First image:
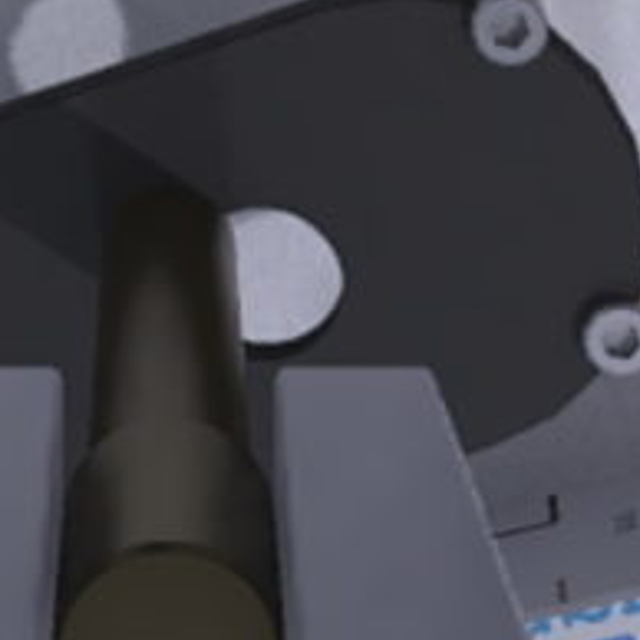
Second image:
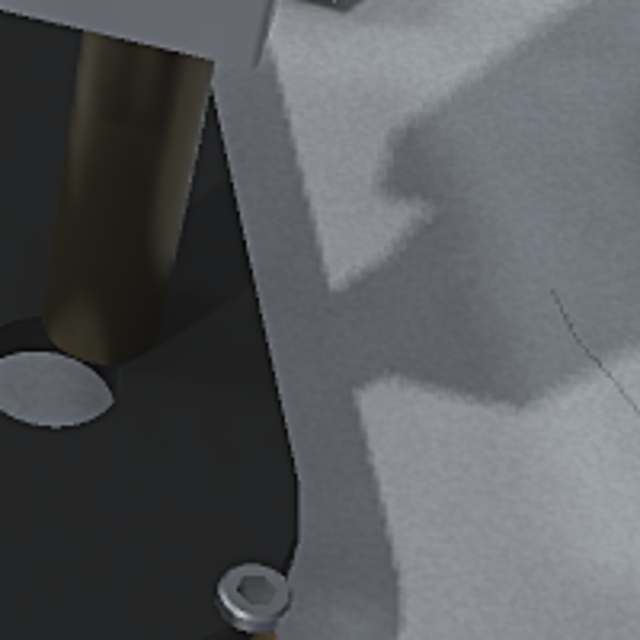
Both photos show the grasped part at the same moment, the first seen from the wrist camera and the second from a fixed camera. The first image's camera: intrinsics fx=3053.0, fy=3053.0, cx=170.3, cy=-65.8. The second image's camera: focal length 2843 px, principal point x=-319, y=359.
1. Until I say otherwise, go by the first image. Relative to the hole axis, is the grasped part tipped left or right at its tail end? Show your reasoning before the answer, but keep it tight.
Tip at x=169, y=250
50 mm back along its center line: x=168, y=533
If it were straight, that would be at x=89, y=535
The difference has a component of 77.3 px right
At about 17.94 px/mm, that's 77.3 / 17.94 = 4.3 mm
Its tail end leans asin(4.3 / 50) = 5° that way, so its tip points left
So: right
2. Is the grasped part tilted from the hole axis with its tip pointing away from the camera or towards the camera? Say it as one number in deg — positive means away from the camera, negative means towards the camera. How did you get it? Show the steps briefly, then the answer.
If it were straight, the grasped part would be seen about 19° from end-on
It's seen about 18° from end-on
Its tail end leans 19 - 18 = 1° towards the camera, so its tip points away from the camera
So: +1
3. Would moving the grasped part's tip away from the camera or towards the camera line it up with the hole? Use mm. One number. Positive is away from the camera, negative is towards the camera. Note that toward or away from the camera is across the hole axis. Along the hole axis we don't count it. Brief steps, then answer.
The first image: tip at x=169, y=250, hole at x=261, y=286
The second image: tip at x=101, y=316, hole at x=48, y=370
Let g be the gap along the axis, d the offset away from the first image's camera, and s the offset to the right in the first image
s ≈ -7.0 mm
In the first image it looks -1.3 mm out along the axis: 0.33 g + 0.94 d + 0.05 s = -1.3
In the second image it looks 5.0 mm out along the axis: 0.67 g + 0.24 d - 0.7 s = 5.0
Solving: g = 0.6 mm, d = -1.2 mm
So: +1.2
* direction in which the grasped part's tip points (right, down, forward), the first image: [0.00, -0.21, 0.98]
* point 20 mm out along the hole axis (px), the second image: x=78, y=191
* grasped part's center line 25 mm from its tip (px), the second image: x=138, y=106
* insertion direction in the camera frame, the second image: [-0.01, 0.67, 0.75]
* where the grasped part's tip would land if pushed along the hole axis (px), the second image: x=100, y=321
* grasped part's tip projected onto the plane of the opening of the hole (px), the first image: x=170, y=248
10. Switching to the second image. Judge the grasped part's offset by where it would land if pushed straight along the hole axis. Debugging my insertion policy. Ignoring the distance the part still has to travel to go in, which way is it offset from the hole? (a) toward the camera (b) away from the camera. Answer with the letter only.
b
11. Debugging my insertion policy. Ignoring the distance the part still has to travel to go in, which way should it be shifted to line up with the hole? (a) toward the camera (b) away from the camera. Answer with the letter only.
a
